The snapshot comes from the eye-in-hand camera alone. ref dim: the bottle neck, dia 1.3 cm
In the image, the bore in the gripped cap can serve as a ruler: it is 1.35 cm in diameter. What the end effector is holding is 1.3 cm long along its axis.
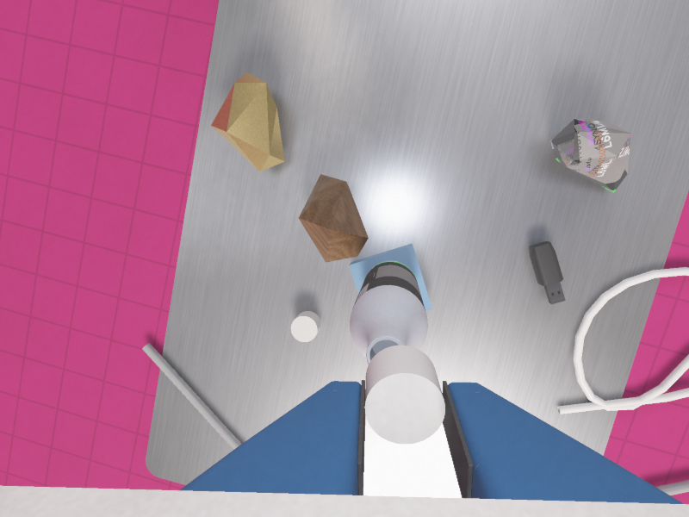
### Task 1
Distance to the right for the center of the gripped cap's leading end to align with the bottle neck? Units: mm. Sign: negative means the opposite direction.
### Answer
-3.9
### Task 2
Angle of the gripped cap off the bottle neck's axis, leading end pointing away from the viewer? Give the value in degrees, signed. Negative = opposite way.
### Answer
-7
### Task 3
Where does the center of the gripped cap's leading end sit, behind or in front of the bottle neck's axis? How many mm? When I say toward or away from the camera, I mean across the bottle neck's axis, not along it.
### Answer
7.3 mm in front
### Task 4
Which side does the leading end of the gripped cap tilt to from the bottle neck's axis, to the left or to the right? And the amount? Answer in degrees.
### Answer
3° left
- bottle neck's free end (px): (386, 356)
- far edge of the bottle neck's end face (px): (386, 375)
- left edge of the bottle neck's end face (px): (366, 355)
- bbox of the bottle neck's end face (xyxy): [366, 336, 407, 375]
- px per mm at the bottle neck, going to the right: 3.2
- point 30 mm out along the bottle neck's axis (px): (384, 396)
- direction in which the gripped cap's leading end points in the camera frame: [0.06, -0.23, 0.97]
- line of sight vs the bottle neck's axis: 19°
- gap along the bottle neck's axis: 34.9 mm
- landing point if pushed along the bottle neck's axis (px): (399, 334)
